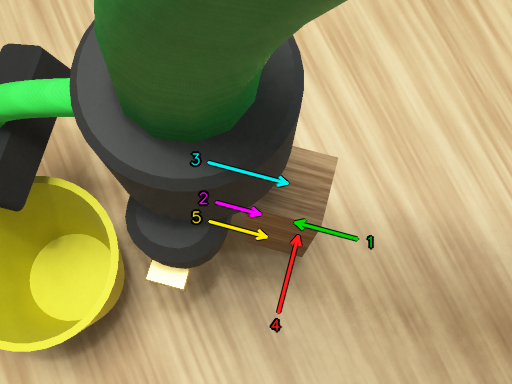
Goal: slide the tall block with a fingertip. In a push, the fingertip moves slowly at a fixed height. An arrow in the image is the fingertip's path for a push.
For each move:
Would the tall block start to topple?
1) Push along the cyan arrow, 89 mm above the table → Yes
